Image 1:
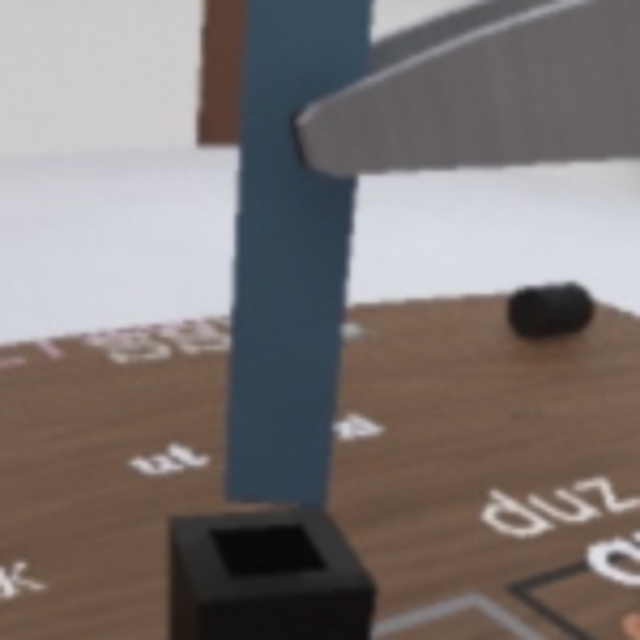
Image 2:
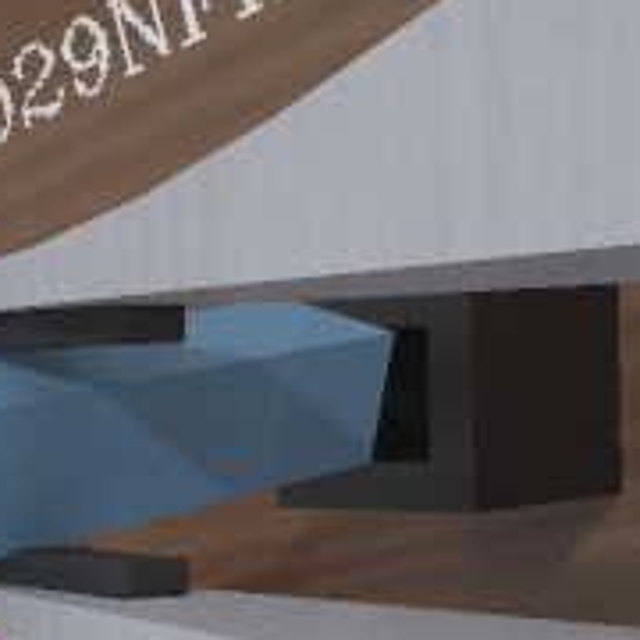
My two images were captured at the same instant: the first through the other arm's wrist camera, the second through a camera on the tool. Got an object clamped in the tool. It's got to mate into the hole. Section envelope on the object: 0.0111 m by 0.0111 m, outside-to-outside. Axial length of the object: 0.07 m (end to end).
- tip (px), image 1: [277, 482]
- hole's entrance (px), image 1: [267, 549]
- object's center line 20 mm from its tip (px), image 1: [288, 316]
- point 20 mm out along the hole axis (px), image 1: [277, 383]
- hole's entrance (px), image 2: [369, 395]
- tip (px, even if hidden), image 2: [330, 378]
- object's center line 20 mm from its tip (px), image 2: [180, 409]
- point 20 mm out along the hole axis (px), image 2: [231, 402]
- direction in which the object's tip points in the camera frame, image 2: [0.69, -0.12, 0.71]
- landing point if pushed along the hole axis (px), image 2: [380, 375]
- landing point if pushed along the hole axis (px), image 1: [273, 542]
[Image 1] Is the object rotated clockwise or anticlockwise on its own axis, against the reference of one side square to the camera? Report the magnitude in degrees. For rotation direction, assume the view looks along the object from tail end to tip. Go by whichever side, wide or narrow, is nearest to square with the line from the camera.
0.4° clockwise
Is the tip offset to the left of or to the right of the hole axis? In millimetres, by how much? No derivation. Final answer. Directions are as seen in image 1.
1 mm right
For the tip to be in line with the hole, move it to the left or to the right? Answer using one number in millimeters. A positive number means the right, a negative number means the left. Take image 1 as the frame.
-1
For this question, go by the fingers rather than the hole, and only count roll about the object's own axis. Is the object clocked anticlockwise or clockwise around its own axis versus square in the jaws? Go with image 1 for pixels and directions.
clockwise
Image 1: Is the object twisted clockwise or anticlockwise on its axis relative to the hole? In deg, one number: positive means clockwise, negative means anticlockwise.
16.9
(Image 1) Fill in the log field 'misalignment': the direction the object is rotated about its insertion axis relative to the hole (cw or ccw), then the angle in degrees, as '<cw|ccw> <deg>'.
cw 16.9
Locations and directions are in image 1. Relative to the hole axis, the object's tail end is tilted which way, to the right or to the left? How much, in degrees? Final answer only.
0.2° right
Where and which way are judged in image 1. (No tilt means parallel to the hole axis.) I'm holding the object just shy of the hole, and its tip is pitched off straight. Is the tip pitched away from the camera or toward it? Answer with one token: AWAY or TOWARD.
AWAY
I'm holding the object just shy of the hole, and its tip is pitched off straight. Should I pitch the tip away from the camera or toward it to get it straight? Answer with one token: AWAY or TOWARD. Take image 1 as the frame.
TOWARD
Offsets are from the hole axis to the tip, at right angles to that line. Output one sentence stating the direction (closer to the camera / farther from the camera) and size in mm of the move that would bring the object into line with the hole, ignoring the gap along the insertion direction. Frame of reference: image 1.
Move it 2 mm closer to the camera.
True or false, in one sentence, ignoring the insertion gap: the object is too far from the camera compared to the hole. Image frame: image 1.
True, it is too far from the camera.
